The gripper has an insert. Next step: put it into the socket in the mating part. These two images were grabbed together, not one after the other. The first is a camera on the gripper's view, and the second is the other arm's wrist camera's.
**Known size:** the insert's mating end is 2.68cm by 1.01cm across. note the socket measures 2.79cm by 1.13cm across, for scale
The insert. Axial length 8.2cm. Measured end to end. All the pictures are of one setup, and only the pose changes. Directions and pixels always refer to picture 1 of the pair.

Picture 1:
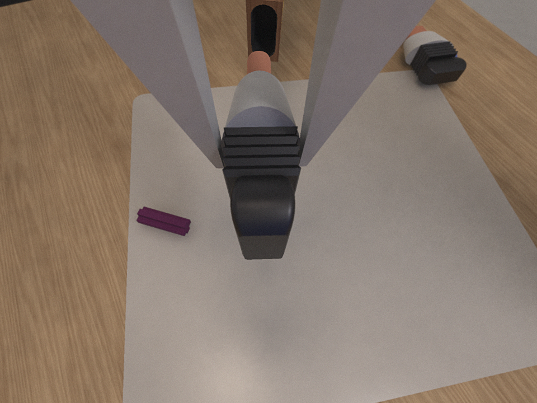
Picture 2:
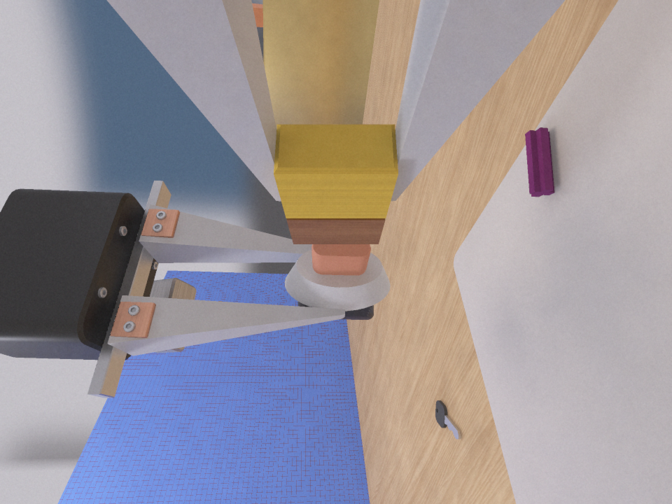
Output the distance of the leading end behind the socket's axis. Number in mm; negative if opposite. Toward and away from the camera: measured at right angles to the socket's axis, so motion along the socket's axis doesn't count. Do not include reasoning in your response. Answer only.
2

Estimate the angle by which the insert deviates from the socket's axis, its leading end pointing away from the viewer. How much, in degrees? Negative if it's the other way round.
3

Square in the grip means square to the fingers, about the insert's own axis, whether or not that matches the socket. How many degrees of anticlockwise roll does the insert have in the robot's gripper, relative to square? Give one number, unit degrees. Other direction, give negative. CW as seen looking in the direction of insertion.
0
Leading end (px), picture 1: (259, 74)
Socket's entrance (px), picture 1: (263, 33)

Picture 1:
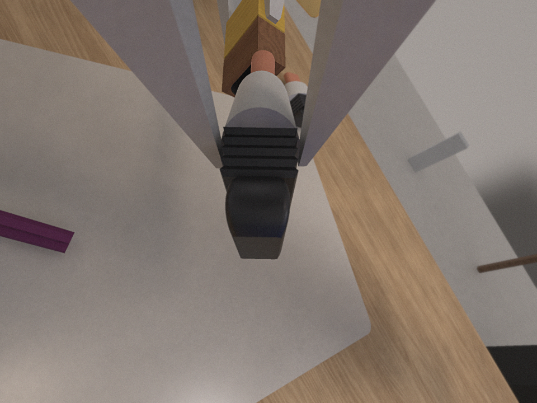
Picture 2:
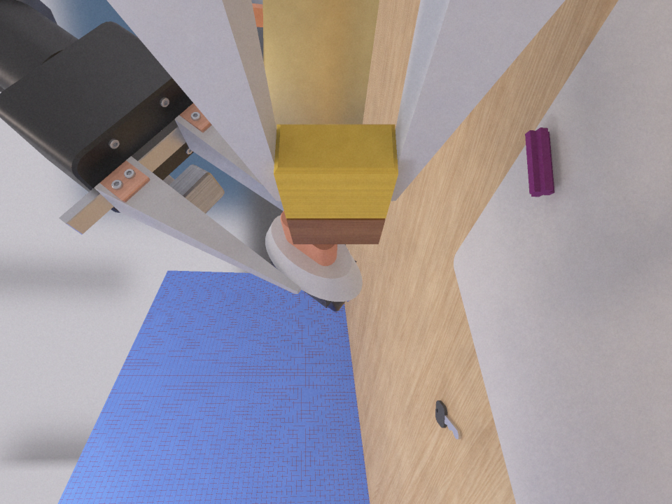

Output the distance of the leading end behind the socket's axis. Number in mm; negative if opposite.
-10

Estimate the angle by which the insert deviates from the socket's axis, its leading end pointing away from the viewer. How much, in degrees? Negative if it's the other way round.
2

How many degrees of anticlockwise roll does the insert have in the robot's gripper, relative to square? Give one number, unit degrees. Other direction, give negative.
0

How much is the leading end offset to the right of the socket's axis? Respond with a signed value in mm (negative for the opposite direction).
5
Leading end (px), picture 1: (263, 73)
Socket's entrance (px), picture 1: (251, 80)
